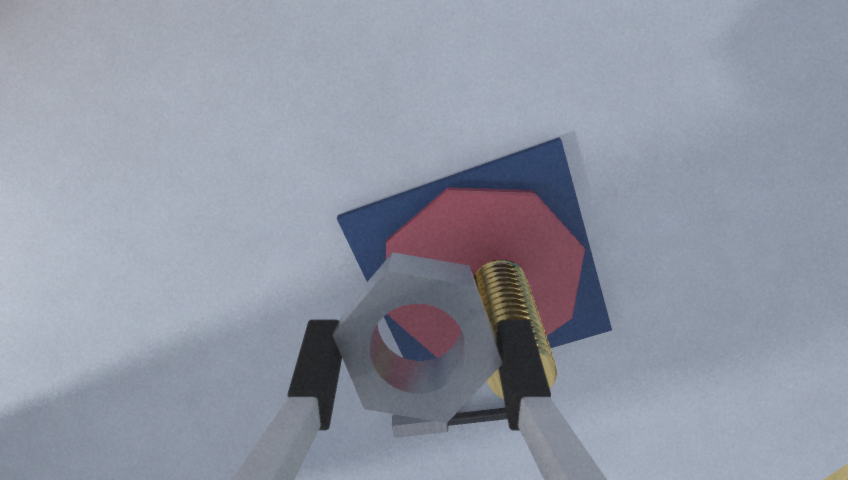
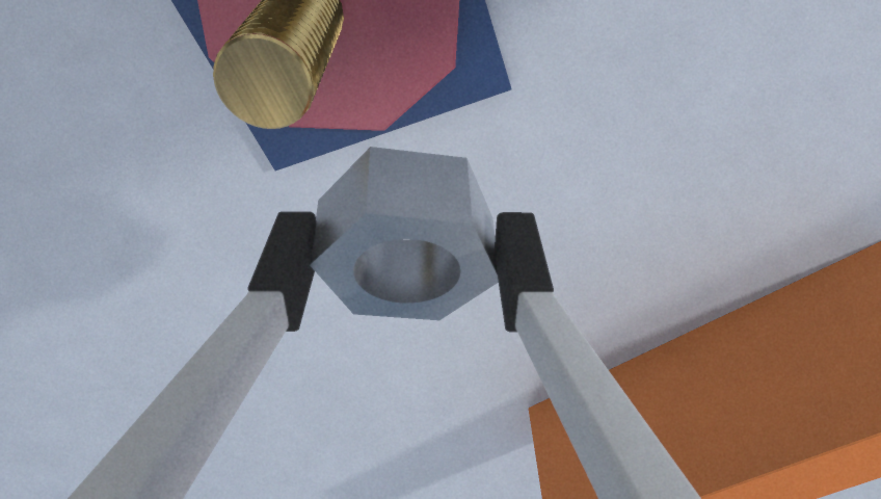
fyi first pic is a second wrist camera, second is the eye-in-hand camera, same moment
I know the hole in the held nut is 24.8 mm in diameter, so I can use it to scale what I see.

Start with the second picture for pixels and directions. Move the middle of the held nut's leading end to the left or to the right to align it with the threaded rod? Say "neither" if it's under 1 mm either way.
left

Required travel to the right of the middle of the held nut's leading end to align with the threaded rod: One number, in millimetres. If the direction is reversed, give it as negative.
-41

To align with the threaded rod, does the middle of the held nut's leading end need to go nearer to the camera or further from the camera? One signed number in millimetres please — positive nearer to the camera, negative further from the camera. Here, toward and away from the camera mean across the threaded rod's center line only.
16

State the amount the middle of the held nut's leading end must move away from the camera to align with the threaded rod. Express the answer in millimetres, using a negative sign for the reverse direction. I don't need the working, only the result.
-16

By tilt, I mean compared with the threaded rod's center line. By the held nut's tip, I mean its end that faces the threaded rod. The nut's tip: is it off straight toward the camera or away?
Toward, by 13°.

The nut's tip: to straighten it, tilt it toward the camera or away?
Away, by 13°.

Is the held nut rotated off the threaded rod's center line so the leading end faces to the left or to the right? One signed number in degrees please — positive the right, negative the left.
-6

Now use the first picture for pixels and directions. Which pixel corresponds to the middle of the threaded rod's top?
(522, 376)

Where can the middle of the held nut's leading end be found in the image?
(419, 321)

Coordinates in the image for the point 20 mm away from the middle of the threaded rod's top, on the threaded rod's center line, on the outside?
(533, 420)

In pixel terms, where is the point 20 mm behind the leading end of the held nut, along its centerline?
(417, 348)

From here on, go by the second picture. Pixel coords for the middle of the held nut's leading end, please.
(407, 208)

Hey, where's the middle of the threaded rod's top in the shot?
(262, 85)

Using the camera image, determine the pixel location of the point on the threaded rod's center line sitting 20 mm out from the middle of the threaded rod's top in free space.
(240, 122)

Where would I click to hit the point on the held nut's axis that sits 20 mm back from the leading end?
(407, 272)

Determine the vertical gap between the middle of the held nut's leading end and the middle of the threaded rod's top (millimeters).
9 mm

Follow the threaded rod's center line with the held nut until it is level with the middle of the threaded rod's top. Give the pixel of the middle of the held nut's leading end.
(408, 188)

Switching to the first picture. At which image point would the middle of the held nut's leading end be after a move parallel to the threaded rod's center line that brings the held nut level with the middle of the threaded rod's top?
(419, 304)

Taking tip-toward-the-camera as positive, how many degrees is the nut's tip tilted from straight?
-14 degrees

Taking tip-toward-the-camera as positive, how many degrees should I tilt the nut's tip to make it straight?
14 degrees
